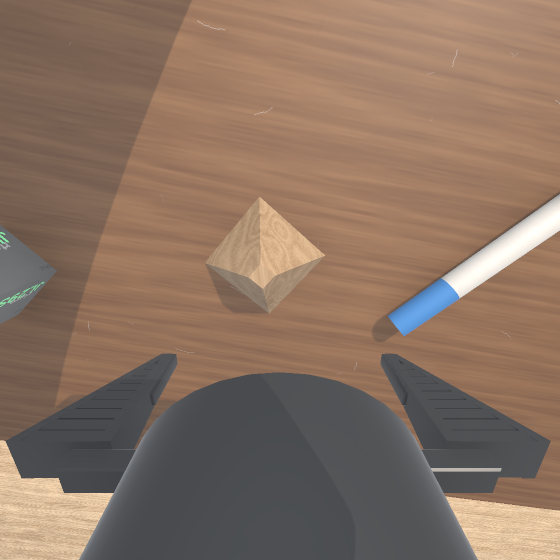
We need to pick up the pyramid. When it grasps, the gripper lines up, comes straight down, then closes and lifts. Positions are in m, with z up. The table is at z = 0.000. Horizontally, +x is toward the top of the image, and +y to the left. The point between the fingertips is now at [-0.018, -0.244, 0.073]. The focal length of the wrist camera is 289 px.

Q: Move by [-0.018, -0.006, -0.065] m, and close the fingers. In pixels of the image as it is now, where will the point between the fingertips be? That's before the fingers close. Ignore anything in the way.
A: [289, 322]

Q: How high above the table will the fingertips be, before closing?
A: 0.008 m

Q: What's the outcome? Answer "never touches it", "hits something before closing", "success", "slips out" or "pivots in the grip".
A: never touches it

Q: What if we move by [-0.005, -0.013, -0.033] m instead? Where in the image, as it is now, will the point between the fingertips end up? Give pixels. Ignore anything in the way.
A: [303, 330]

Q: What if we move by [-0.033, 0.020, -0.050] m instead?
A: [247, 355]

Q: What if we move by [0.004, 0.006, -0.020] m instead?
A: [267, 327]

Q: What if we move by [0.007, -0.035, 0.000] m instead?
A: [365, 344]

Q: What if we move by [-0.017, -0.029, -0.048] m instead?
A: [327, 334]

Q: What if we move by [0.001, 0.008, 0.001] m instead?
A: [258, 359]

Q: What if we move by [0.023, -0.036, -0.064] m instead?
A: [339, 262]

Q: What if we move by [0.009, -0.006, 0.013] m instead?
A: [294, 358]
